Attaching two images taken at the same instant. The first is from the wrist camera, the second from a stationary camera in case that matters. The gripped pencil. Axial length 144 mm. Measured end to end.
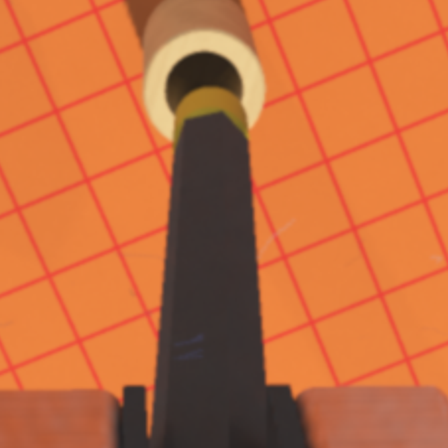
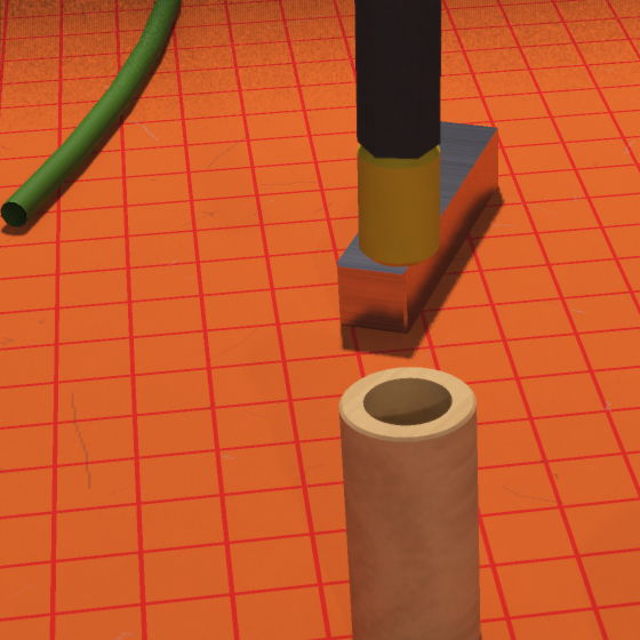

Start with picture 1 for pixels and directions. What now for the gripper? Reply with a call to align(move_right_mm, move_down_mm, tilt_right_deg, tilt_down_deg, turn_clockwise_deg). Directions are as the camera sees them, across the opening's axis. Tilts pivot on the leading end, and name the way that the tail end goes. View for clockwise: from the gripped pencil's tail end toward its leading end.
align(-0.4, -0.1, 2, 0, 0)
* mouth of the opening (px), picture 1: [204, 90]
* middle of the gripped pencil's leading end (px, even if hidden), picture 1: [211, 122]
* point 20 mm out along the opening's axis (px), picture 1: [207, 120]
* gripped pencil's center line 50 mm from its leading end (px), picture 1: [210, 221]
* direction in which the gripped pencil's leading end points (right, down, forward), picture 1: [0.02, -0.34, 0.94]
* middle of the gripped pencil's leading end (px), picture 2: [399, 251]
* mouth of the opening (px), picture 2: [407, 401]
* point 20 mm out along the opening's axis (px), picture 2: [402, 260]
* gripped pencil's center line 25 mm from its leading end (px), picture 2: [398, 57]
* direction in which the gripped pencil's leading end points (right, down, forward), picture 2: [-0.03, 0.84, 0.54]
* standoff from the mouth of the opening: 21.2 mm
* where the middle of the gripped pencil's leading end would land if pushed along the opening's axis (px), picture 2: [404, 400]
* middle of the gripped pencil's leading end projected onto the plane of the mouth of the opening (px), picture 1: [206, 90]
